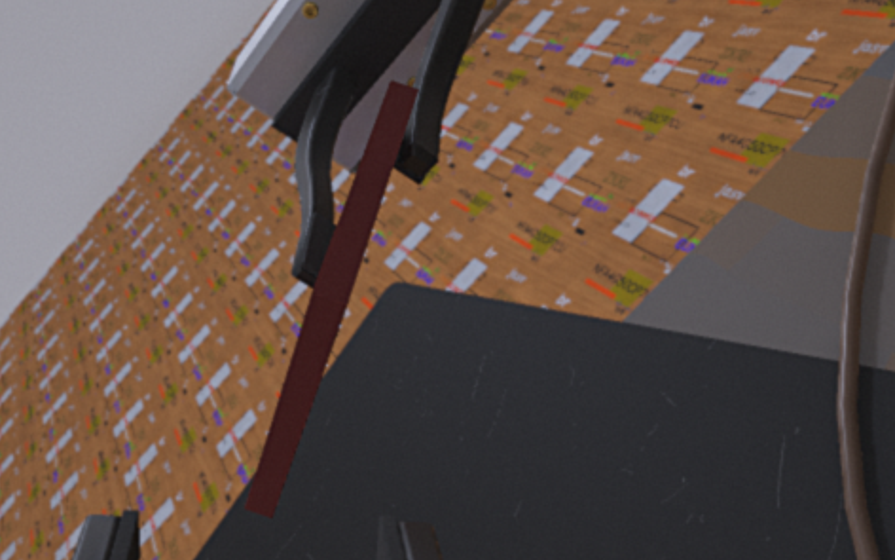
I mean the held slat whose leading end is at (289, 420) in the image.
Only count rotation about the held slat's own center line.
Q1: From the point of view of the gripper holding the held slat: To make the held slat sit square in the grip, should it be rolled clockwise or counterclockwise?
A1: Counterclockwise
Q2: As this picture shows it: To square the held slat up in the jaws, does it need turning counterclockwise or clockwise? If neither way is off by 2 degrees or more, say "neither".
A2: Clockwise
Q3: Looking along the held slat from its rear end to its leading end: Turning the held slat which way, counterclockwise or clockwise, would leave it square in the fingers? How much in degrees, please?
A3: Counterclockwise, 21 degrees
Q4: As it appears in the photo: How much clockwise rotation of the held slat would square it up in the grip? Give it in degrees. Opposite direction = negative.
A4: +21
